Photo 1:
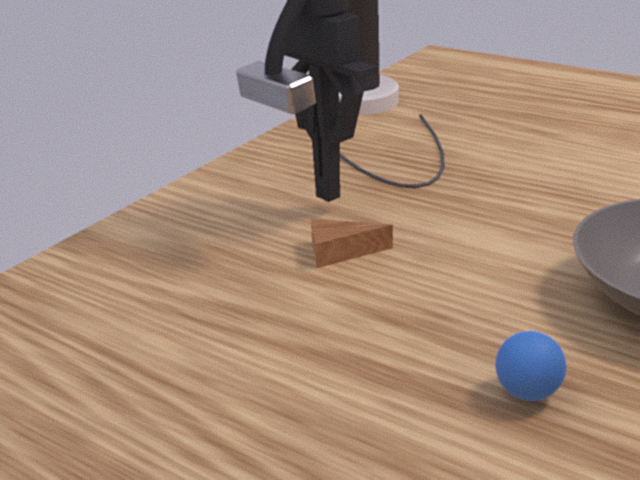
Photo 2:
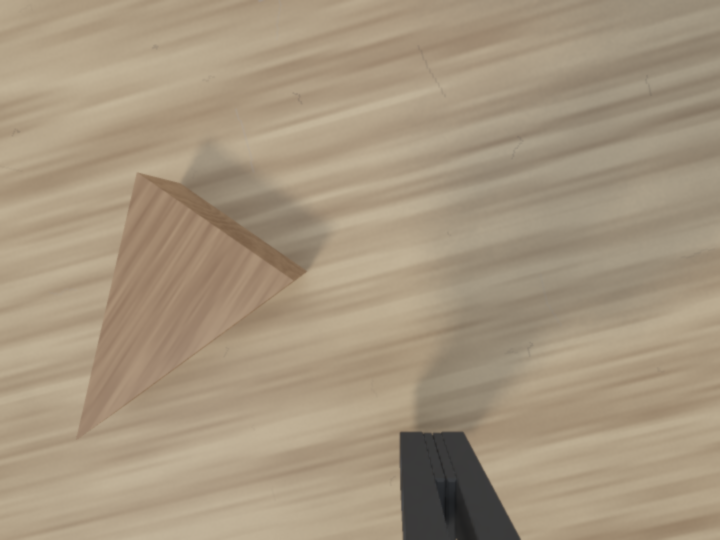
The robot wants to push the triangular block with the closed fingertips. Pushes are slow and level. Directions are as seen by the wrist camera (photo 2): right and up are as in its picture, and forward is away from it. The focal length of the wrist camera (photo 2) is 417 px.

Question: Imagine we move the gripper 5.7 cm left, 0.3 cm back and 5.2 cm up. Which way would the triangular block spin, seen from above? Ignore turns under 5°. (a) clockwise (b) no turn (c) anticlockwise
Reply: c

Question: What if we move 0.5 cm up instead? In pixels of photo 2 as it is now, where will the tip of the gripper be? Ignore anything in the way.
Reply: [431, 438]
